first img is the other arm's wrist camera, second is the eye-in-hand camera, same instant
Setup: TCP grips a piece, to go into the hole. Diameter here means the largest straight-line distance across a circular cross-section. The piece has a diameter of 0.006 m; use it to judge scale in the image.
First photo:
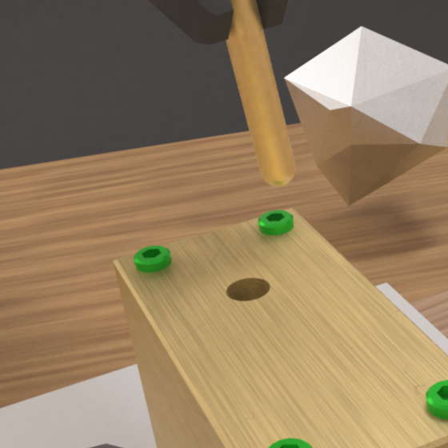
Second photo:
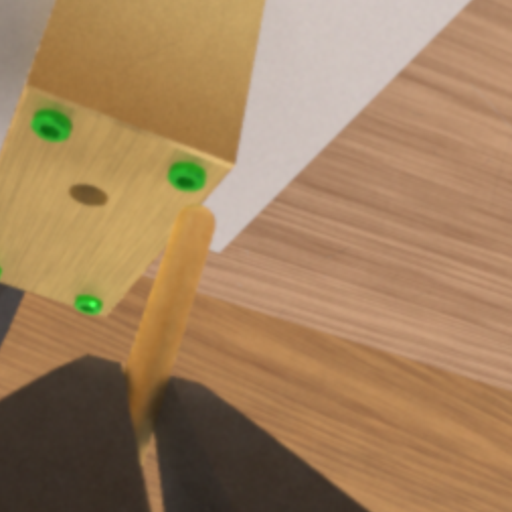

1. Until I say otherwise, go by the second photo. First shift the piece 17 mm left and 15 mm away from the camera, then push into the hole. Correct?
No. Swing the piece's tail end 6 degrees right and 3 degrees away from the camera, pivoting on its leading end. Then make that move, and guide it straight in.
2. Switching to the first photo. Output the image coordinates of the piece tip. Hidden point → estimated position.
x=281, y=183
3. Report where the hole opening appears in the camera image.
x=248, y=289
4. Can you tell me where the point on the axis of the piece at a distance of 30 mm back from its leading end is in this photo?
x=237, y=8
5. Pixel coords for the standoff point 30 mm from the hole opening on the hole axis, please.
x=219, y=102
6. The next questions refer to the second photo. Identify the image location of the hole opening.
x=88, y=195
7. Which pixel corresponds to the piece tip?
x=200, y=208
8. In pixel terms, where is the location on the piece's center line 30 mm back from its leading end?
x=141, y=391
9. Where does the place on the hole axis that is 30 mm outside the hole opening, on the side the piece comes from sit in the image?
x=40, y=363
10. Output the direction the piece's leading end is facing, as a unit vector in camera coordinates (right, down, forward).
[0.26, -0.79, 0.56]
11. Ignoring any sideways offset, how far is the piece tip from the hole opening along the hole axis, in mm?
7 mm
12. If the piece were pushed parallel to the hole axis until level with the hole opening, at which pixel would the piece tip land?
x=207, y=172
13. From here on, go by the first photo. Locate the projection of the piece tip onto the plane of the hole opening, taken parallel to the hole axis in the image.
x=285, y=218
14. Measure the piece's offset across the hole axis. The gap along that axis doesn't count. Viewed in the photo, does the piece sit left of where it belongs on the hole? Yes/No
No
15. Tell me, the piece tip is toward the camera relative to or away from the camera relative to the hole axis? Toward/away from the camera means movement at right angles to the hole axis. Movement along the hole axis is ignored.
away
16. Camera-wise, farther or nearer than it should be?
Farther
